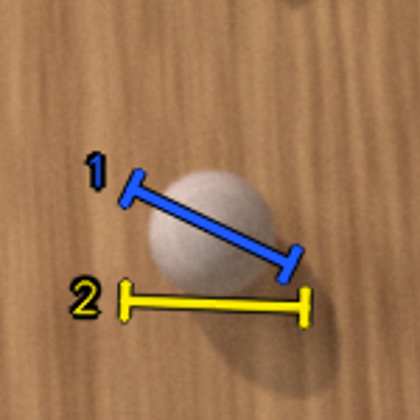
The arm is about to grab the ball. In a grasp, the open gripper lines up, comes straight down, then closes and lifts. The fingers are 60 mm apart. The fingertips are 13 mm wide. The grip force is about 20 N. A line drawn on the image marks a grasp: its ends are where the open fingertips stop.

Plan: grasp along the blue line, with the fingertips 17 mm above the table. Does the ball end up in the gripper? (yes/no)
yes
